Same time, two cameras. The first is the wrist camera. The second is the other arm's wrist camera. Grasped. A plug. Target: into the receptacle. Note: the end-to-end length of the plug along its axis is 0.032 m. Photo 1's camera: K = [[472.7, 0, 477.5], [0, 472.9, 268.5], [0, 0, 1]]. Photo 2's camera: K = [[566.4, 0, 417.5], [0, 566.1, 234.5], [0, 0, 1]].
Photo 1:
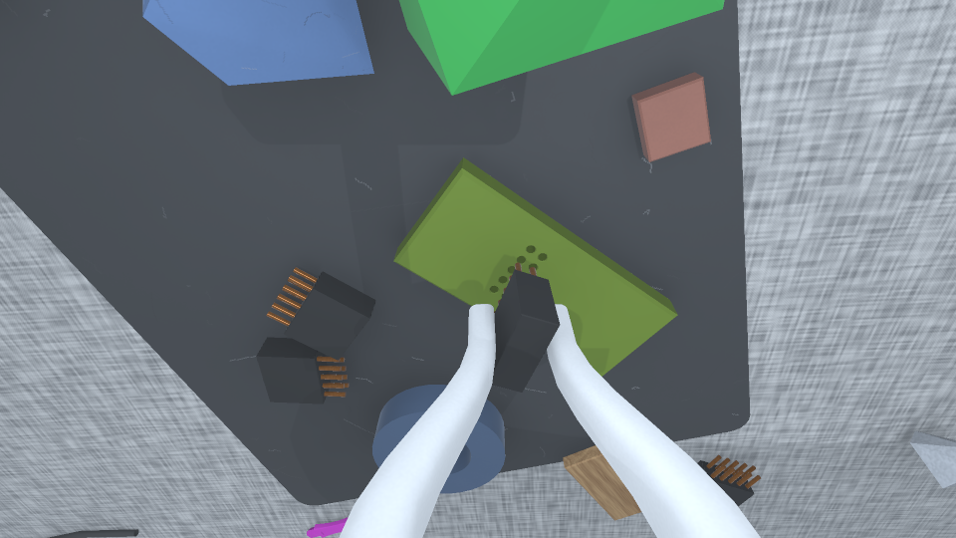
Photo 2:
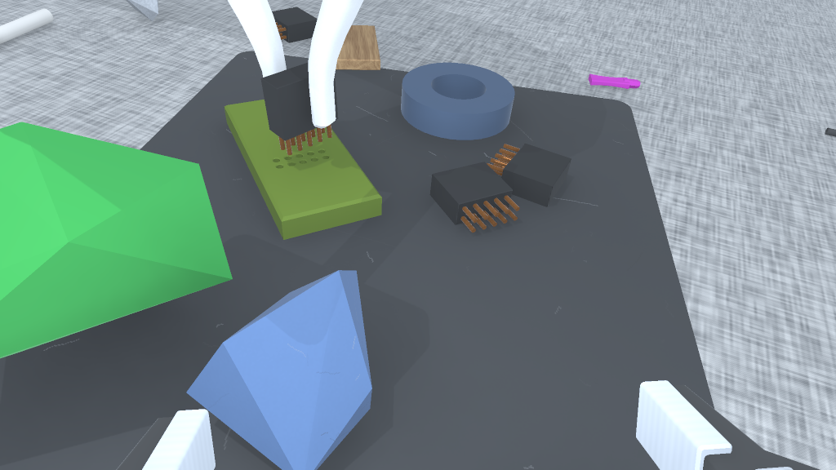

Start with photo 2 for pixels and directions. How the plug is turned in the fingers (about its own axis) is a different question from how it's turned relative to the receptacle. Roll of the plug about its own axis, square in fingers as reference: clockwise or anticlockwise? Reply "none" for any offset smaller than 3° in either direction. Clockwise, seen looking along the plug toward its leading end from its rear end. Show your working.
Across its leading end, its midline runs from x=284, y=152 to x=328, y=133
Square in the fingers, that would run from x=290, y=155 to x=321, y=130
So it's rolled about 20° clockwise
Answer: clockwise
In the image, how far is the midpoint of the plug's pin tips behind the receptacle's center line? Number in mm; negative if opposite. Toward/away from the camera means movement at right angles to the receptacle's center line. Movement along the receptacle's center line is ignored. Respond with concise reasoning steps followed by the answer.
Photo 2: leading end at x=306, y=142, receptacle at x=301, y=158
Photo 1: leading end at x=513, y=292, receptacle at x=517, y=274
Let g be the gap along the axis, d the offset away from photo 2's camera, and s the offset to the right in photo 2
s ≈ 2.8 mm
In photo 2 it looks 6.5 mm out along the axis: 0.84 g + 0.54 d = 6.5
In photo 1 it looks -2.0 mm across the axis (right is positive): 0.52 d - 0.85 s = -2.0
Solving: g = 7.3 mm, d = 0.7 mm
Answer: 0.7
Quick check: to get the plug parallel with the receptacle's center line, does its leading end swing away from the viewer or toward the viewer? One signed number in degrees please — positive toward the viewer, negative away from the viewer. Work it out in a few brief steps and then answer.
Leading end at x=306, y=142
30 mm back along its center line: x=298, y=77
If it were straight, that would be at x=302, y=76
The difference has a component of 0.4 px toward the viewer
At about 1.13 px/mm, that's 0.4 / 1.13 = 0.4 mm
Its rear end leans asin(0.4 / 30) = 1° that way, so its leading end points away from the viewer
Answer: 1
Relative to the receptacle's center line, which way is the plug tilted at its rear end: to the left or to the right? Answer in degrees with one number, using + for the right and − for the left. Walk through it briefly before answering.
Leading end at x=306, y=142
30 mm back along its center line: x=298, y=77
If it were straight, that would be at x=302, y=76
The difference has a component of 3.8 px to the left
At about 2.61 px/mm, that's 3.8 / 2.61 = 1.5 mm
Its rear end leans asin(1.5 / 30) = 3° that way, so its leading end points to the right
Answer: -3
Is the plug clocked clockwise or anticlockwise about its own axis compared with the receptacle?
anticlockwise
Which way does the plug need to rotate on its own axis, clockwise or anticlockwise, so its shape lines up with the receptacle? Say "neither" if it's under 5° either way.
clockwise
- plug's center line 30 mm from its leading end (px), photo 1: x=521, y=352
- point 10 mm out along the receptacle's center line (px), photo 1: x=519, y=291
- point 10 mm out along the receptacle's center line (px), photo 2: x=299, y=138
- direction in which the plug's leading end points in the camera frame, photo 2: [-0.02, 0.75, 0.67]
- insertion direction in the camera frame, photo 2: [-0.07, 0.76, 0.65]
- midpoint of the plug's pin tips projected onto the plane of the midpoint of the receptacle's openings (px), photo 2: x=307, y=157
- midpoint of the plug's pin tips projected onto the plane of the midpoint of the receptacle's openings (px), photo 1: x=512, y=279
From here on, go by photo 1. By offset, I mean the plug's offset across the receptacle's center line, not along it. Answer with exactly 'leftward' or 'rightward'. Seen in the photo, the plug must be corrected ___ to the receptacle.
rightward
